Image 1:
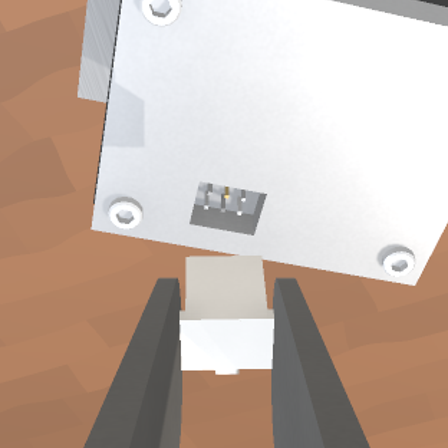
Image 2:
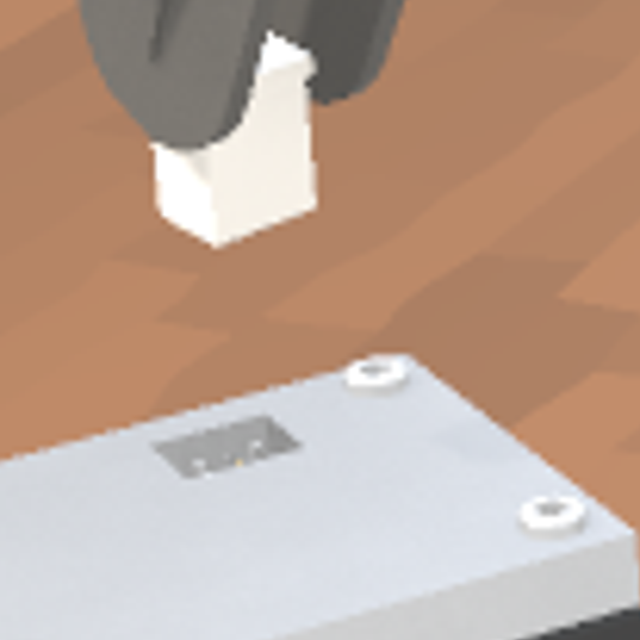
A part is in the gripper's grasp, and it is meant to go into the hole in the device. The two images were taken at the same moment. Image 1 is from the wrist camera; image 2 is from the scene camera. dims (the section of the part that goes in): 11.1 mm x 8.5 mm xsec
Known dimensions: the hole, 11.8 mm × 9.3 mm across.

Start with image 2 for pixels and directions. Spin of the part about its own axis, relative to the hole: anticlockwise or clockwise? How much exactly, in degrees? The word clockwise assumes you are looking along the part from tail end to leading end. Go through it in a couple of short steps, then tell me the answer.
Across its leading end, its midline runs from x=188, y=233 to x=288, y=194
Matched to the hole, that would run from x=182, y=228 to x=294, y=199
So it's rolled about 12° anticlockwise
=> Anticlockwise, 12 degrees
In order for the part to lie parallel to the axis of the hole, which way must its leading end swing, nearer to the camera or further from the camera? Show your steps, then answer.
Leading end at x=238, y=214
10 mm back along its center line: x=229, y=114
If it were straight, that would be at x=226, y=110
The difference has a component of 3.6 px nearer to the camera
At about 3.92 px/mm, that's 3.6 / 3.92 = 0.9 mm
Its tail end leans asin(0.9 / 10) = 5° that way, so its leading end points further from the camera
=> Nearer
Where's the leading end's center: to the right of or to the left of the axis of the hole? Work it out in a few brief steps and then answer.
Leading end at x=238, y=214, hole at x=227, y=446
Gap along the axis ≈ 24.8 mm
Pushed straight in, it lands at x=268, y=462
Its miss has a component of 39.5 px to the right
Scale that way ≈ 10.86 px/mm
Offset = 39.5 / 10.86 = 3.6 mm
=> Right
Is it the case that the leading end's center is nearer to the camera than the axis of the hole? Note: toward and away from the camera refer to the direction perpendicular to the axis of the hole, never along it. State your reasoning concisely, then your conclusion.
Image 2: leading end at x=238, y=214, hole at x=227, y=446
Image 1: leading end at x=223, y=278, hole at x=227, y=209
Let g be the gap along the axis, d the offset away from image 2's camera, and s the offset to the right in image 2
s ≈ 3.6 mm
In image 2 it looks 20.7 mm out along the axis: 0.91 g + 0.41 d = 20.7
In image 1 it looks -0.6 mm across the axis (right is positive): -0.55 d - 0.84 s = -0.6
Solving: g = 24.7 mm, d = -4.4 mm
=> Yes
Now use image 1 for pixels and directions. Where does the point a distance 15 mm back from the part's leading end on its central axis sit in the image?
x=227, y=343
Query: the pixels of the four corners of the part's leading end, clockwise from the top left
x=185, y=255, x=261, y=254, x=260, y=300, x=187, y=301
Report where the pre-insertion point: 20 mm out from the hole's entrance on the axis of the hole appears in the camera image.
x=227, y=286
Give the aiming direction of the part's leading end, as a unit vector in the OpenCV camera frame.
[-0.03, -0.66, 0.75]
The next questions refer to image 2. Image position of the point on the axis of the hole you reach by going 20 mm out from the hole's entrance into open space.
x=202, y=248
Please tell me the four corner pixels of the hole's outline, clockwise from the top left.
x=149, y=445, x=265, y=414, x=305, y=447, x=187, y=479
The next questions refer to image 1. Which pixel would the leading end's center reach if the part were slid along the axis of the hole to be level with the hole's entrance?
x=224, y=181
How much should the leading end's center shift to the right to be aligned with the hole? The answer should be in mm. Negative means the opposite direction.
0.6
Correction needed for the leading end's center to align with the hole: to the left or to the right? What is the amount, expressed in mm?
Right, 0.6 mm
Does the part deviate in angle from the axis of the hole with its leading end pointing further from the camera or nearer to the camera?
Further
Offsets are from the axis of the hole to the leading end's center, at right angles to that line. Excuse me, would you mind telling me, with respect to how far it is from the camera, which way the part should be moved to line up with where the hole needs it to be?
Farther from the camera
